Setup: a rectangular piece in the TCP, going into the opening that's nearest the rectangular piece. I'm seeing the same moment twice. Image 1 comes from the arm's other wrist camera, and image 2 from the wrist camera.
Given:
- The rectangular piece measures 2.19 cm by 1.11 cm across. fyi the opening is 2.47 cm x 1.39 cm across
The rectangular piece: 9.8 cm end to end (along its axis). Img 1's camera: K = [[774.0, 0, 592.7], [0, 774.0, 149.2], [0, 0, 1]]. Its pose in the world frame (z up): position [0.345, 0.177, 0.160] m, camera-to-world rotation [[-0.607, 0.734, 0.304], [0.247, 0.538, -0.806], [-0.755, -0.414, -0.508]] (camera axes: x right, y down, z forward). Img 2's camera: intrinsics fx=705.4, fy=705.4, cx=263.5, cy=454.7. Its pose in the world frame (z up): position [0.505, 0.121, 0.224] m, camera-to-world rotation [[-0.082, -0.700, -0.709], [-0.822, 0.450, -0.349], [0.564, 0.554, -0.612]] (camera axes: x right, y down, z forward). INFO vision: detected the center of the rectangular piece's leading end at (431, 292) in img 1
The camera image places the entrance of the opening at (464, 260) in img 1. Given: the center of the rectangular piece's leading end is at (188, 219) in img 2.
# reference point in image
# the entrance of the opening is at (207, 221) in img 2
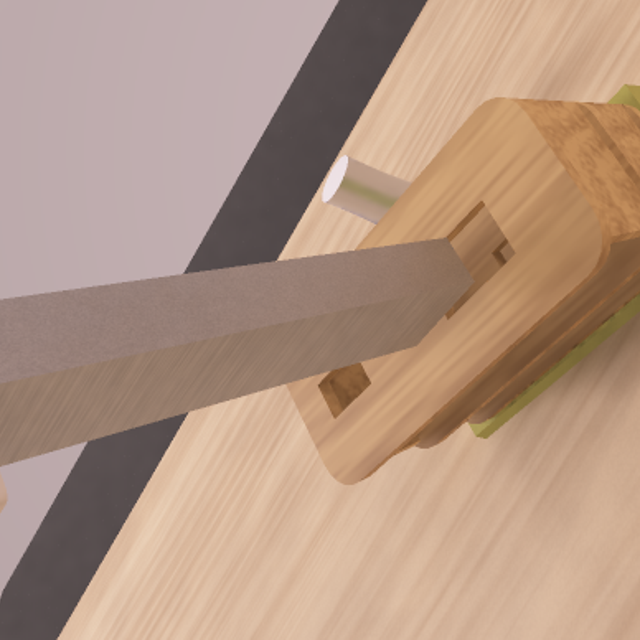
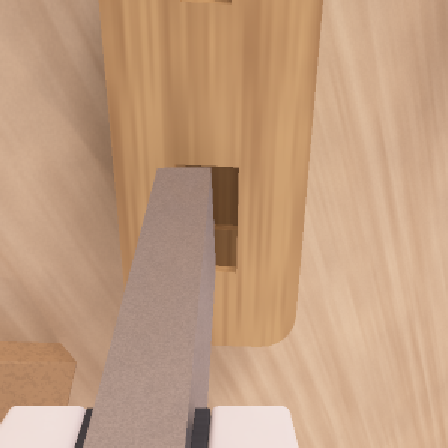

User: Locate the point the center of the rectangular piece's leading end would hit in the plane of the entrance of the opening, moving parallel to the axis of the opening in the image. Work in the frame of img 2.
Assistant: (191, 203)
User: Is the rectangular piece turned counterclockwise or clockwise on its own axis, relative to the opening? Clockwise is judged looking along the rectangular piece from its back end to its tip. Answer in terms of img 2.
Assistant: counterclockwise
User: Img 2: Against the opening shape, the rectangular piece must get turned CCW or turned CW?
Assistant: CW
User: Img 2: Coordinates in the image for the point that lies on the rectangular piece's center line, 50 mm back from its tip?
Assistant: (170, 341)
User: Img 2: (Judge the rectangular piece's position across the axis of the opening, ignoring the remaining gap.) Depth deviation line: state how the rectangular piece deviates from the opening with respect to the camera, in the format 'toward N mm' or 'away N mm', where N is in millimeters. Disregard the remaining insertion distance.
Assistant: toward 3.2 mm
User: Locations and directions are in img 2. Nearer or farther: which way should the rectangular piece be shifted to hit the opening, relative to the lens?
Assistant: Farther
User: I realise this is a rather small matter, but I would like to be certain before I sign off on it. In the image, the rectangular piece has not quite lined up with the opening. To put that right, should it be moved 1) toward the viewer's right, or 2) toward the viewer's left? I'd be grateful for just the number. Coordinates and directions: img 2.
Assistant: 1
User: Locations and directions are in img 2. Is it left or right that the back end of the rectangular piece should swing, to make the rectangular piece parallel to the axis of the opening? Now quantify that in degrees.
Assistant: left, 1.3°
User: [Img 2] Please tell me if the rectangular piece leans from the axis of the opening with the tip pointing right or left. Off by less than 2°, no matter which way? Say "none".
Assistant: none
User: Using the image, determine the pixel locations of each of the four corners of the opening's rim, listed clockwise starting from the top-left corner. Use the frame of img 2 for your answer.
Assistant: (175, 164), (238, 167), (236, 272), (178, 270)
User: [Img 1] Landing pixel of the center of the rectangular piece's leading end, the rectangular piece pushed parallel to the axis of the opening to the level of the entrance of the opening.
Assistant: (462, 284)
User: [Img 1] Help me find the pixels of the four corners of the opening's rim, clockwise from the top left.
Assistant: (481, 199), (515, 253), (447, 319), (417, 267)
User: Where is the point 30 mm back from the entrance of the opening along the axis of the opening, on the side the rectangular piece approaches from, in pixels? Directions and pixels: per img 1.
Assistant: (351, 284)
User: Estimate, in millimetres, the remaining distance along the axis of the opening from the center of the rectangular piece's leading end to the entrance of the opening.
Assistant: 9.3 mm
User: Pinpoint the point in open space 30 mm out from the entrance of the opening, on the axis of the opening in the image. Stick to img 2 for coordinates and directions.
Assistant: (198, 281)
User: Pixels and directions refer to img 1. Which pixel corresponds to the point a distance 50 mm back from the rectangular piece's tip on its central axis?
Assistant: (187, 345)
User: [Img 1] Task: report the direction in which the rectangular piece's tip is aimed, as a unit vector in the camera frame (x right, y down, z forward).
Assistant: [0.55, 0.00, 0.83]
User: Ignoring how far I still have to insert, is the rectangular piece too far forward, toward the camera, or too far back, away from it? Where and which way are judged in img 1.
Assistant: It's too far back.
